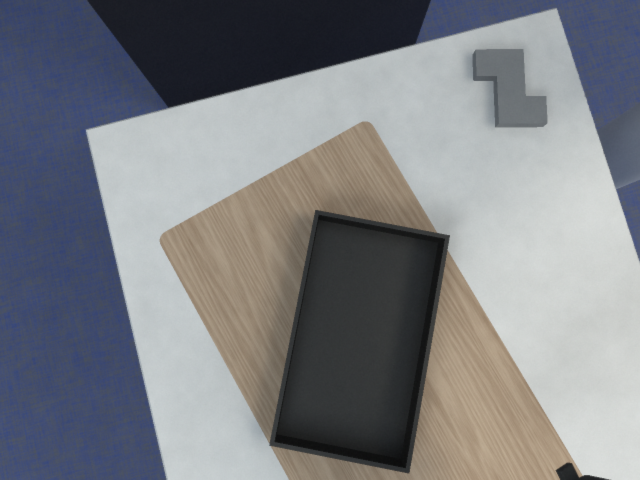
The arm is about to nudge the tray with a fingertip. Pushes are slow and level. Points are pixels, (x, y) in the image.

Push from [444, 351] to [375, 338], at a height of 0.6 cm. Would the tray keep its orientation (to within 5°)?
Yes
